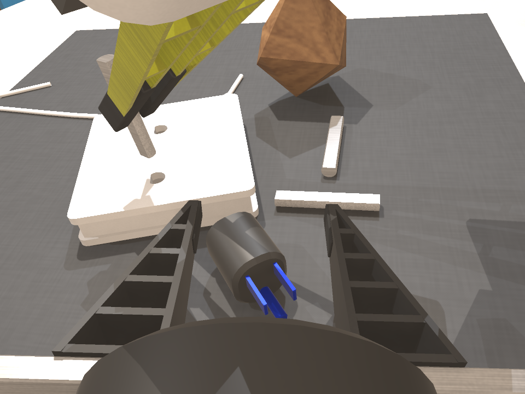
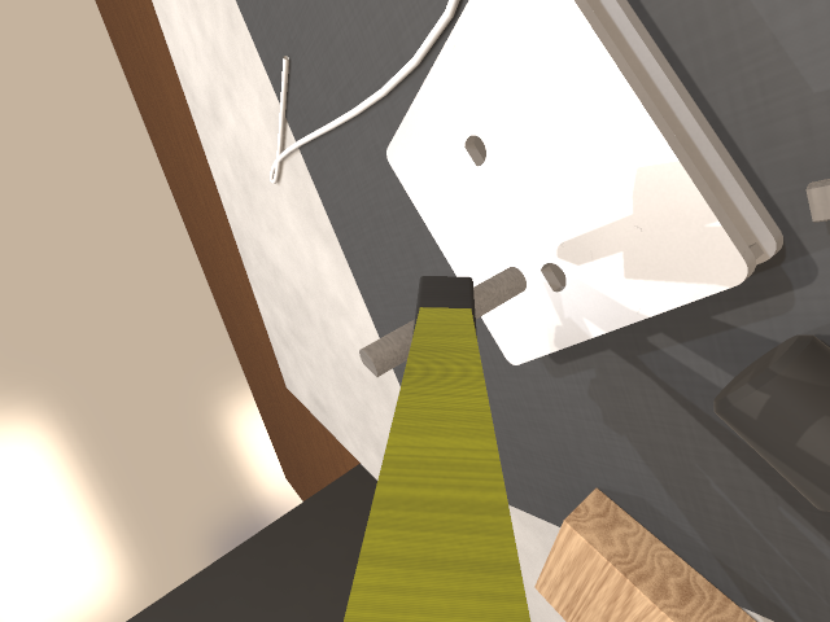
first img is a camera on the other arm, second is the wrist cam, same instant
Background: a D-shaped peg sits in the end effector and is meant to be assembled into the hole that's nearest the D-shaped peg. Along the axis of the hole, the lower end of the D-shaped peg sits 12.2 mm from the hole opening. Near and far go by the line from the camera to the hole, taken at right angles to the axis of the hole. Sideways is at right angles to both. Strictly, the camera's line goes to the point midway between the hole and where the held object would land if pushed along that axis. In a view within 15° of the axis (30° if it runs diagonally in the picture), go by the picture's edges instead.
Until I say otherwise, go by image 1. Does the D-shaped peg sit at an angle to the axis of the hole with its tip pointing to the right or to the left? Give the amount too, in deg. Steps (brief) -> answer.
Tip at [148, 154]
50 mm back along its center line: [108, 65]
If it were straight, that would be at [118, 63]
The difference has a component of 10.4 px to the left
At about 2.3 px/mm, that's 10.4 / 2.3 = 4.5 mm
Its back end leans asin(4.5 / 50) = 5° that way, so its tip points to the right
Final answer: Right, 5°
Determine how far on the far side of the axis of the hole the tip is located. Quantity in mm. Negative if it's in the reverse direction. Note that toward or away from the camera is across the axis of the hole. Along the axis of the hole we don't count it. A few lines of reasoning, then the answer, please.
Image 1: tip at [148, 154], hole at [156, 177]
Image 2: tip at [516, 279], hole at [553, 277]
Let g be the gap along the axis, d the offset away from image 1's camera, and s the offset to the right in image 1
s ≈ -0.1 mm
In image 1 it looks 12.9 mm out along the axis: 0.81 g + 0.59 d = 12.9
In image 2 it looks -5.1 mm across the axis (down is positive): -0.98 d - 0.22 s = -5.1
Solving: g = 12.1 mm, d = 5.2 mm
Final answer: 5.2
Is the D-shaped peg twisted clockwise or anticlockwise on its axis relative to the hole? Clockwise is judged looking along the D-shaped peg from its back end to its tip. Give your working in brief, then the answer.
Across its tip, its midline runs from [143, 157] to [152, 150]
Matched to the hole, that would run from [141, 155] to [154, 152]
So it's rolled about 43° anticlockwise
Final answer: Anticlockwise
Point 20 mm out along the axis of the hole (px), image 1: [145, 146]
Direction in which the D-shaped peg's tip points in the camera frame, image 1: [0.19, 0.72, 0.66]
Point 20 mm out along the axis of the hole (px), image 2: [509, 302]
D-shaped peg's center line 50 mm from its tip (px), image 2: [379, 357]
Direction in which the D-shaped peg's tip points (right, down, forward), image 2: [0.81, -0.44, 0.40]
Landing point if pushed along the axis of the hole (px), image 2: [542, 265]
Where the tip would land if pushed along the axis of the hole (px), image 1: [154, 172]
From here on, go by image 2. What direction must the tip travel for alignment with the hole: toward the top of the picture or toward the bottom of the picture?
Down
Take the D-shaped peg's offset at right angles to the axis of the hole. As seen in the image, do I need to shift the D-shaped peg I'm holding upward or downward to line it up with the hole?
downward
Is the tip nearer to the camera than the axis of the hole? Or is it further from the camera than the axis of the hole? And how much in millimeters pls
Further, 1.4 mm
